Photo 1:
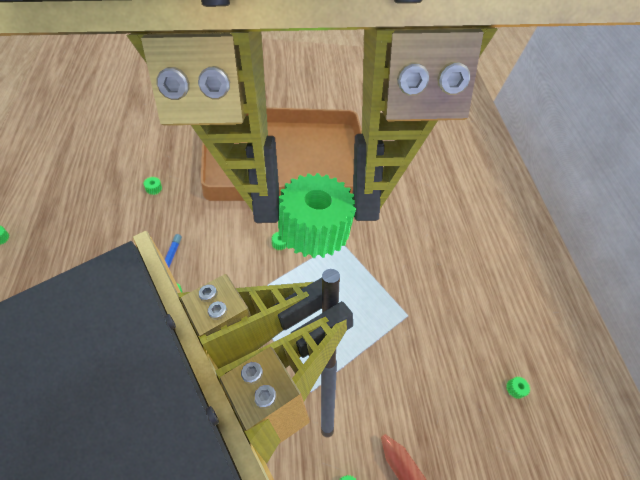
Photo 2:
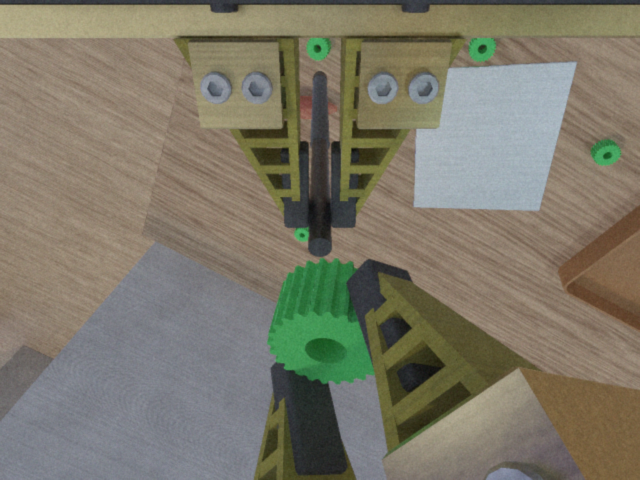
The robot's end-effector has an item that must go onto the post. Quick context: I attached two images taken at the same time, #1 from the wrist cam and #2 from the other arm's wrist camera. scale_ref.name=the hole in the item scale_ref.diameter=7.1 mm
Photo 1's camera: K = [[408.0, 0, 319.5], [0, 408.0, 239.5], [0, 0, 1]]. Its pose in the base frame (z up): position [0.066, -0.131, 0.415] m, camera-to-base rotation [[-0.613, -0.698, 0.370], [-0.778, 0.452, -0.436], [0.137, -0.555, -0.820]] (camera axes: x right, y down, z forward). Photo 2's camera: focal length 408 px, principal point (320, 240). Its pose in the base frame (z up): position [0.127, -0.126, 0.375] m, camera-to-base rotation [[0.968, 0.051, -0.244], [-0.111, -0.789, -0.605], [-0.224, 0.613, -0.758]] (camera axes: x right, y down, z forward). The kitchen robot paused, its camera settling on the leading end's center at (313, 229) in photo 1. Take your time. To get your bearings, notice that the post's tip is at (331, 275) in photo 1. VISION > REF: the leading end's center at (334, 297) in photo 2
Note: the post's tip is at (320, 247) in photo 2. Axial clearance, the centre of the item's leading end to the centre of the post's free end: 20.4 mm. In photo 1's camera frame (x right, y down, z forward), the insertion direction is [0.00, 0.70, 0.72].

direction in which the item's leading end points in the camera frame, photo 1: [-0.11, 0.62, 0.77]
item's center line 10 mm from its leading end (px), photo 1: (317, 204)
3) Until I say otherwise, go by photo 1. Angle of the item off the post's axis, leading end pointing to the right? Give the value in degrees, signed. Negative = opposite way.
-6
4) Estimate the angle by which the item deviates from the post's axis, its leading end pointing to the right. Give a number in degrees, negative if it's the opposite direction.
-6
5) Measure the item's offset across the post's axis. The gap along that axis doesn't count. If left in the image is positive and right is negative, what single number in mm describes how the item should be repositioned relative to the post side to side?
-5.1 mm
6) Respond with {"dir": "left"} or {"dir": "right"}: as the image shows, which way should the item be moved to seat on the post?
{"dir": "right"}
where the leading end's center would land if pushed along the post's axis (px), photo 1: (314, 276)
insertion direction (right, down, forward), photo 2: [0.00, -0.61, 0.79]
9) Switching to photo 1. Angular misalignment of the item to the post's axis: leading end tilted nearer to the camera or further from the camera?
further
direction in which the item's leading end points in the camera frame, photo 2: [0.14, -0.64, 0.76]
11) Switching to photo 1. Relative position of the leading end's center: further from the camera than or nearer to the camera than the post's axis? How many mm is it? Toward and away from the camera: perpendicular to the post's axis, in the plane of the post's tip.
0.2 mm nearer
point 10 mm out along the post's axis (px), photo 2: (320, 276)
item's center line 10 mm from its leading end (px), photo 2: (327, 341)
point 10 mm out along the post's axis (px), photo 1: (331, 254)
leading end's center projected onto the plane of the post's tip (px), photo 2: (331, 232)
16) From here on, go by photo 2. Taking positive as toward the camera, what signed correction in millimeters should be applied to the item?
-4.3 mm
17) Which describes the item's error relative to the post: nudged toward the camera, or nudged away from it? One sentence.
It's nudged toward the camera.
